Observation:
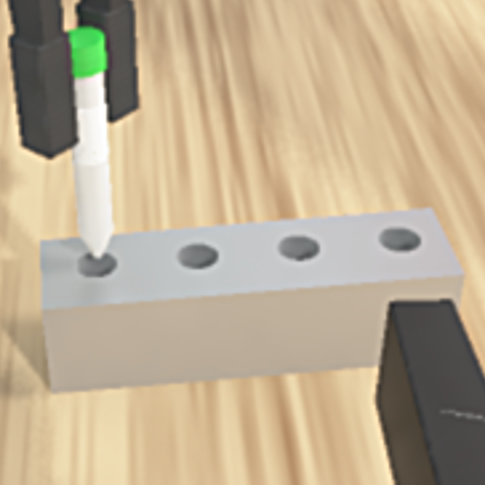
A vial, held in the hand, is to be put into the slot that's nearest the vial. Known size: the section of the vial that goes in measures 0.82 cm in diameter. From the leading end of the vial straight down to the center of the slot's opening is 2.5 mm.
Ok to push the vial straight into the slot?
Yes. It's lined up and straight, so guide it straight in.
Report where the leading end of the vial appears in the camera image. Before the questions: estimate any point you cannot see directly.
(97, 254)
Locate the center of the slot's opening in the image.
(96, 264)
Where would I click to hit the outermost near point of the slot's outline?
(97, 277)
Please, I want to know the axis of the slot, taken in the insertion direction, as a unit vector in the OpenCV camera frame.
[0.06, 0.80, 0.60]
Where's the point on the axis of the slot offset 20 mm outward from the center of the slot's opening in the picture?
(90, 196)
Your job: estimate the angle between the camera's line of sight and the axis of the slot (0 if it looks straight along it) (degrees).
53
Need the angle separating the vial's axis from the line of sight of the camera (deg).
53
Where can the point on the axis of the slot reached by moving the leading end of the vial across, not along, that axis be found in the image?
(95, 256)
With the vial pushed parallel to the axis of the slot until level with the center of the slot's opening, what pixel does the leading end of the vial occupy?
(98, 263)
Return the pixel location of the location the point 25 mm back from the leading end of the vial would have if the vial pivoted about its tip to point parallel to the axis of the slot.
(90, 167)
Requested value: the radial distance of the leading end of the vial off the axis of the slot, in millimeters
1
